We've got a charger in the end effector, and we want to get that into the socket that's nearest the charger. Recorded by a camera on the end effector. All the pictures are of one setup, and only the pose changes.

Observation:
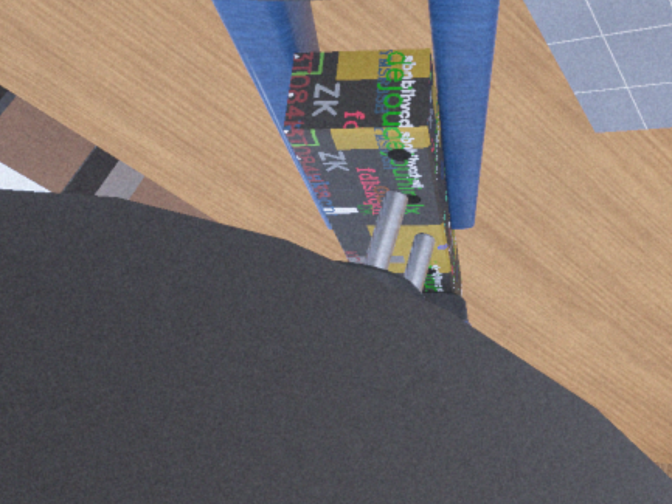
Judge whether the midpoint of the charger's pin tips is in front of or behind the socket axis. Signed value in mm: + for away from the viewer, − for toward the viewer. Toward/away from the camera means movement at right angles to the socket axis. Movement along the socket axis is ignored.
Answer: -5.8

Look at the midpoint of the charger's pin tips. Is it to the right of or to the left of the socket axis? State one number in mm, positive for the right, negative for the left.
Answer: 1.8
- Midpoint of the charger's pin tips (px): (412, 216)
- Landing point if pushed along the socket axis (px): (414, 165)

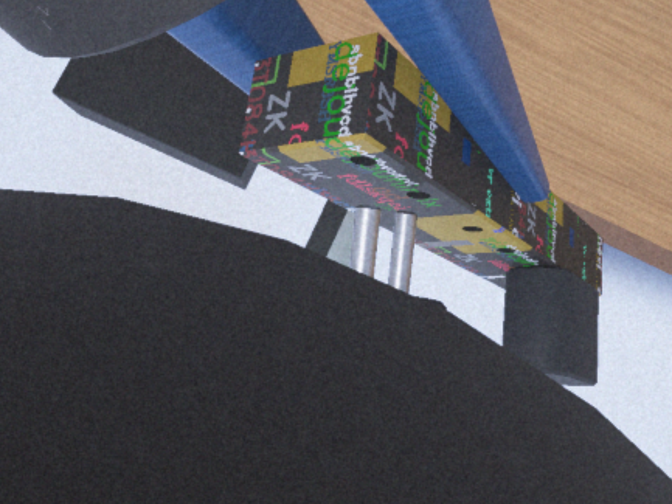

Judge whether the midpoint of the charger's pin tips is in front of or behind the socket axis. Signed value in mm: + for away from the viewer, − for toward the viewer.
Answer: 0.0

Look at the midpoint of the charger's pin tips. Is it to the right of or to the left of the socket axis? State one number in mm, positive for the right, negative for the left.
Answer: 0.0
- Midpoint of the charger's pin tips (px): (389, 208)
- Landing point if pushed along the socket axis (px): (392, 179)

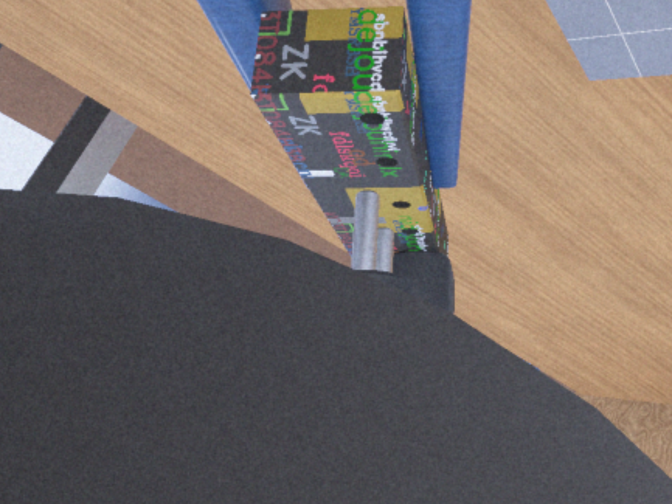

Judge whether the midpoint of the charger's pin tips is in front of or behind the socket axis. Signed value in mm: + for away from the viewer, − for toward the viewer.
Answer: 0.0

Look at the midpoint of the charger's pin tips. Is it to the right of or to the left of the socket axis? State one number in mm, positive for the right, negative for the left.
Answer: 0.0
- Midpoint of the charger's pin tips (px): (376, 212)
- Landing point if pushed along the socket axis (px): (380, 141)

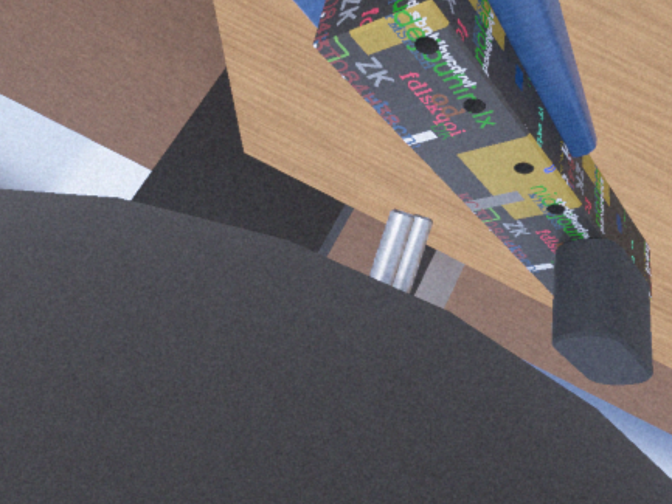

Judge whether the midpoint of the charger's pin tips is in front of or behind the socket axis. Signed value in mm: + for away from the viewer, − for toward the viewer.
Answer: 5.0

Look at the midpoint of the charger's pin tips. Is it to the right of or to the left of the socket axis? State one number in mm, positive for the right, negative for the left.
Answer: -3.1
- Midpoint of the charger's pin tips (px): (414, 214)
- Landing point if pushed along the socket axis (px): (433, 91)

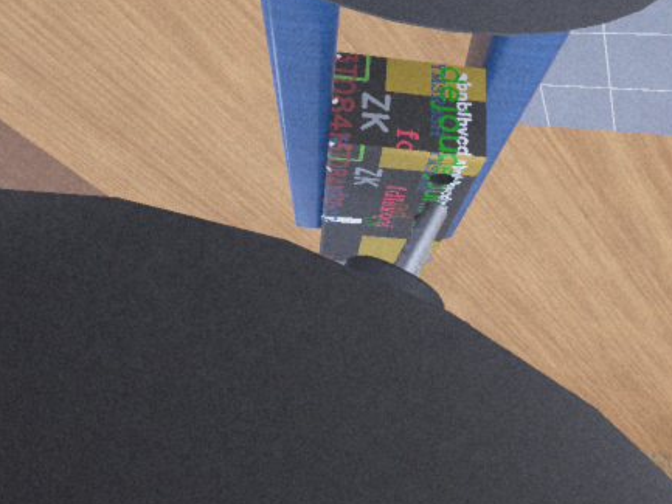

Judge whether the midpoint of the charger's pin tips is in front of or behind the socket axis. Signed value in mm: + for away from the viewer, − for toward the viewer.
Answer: 1.9

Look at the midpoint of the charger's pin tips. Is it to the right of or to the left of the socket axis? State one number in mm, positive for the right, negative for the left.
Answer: -0.4
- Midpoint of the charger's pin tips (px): (430, 226)
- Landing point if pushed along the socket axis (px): (430, 203)

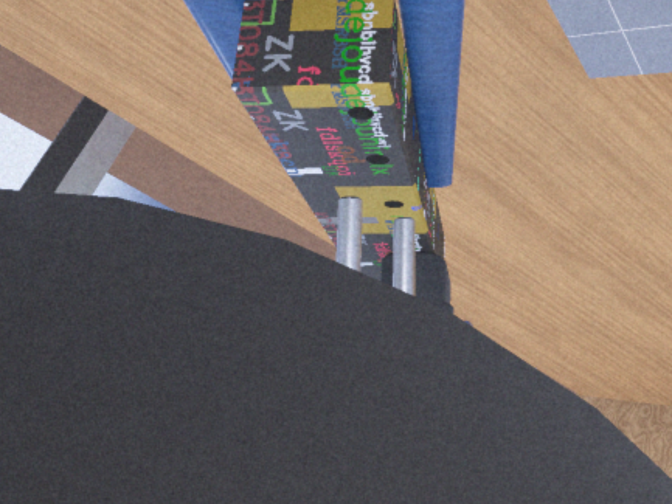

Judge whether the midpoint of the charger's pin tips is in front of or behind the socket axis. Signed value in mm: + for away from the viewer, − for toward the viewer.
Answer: 2.6

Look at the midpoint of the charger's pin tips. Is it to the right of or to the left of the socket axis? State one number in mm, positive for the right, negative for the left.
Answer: 2.6
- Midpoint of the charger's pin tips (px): (379, 209)
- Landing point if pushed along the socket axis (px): (382, 144)

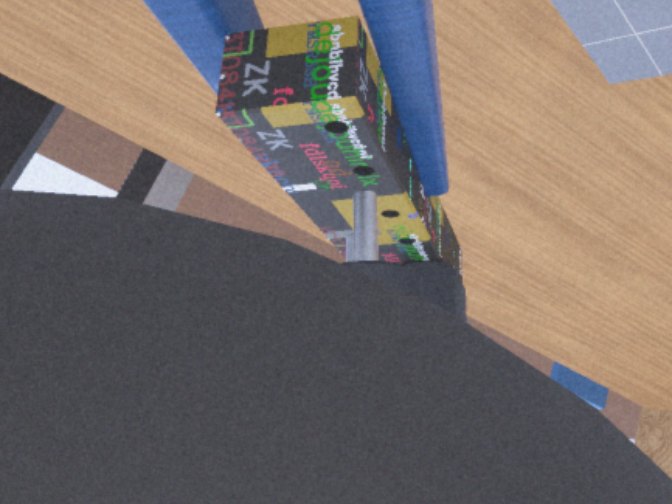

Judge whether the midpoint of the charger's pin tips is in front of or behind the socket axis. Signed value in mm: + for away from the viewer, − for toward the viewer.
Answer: -0.9

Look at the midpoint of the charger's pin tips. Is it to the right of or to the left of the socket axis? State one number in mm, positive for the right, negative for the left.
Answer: 2.4
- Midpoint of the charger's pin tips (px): (360, 216)
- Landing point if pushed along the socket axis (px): (362, 148)

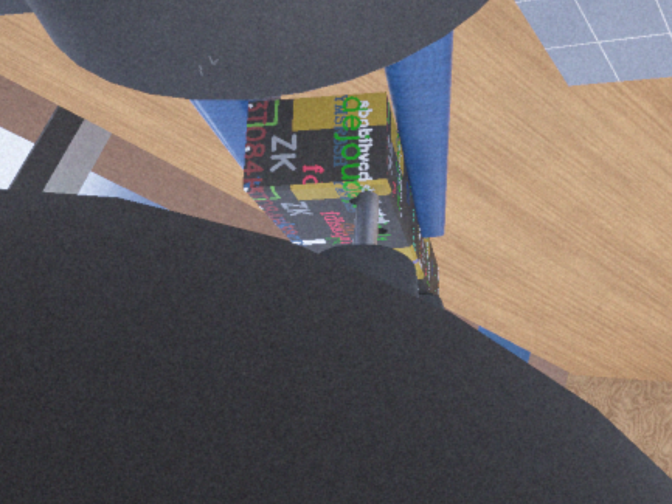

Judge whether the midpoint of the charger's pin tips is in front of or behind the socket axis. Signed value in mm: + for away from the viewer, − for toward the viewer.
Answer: -4.8

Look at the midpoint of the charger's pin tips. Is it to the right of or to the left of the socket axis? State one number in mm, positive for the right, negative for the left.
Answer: 0.6
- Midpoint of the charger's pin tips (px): (372, 225)
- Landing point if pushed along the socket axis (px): (372, 209)
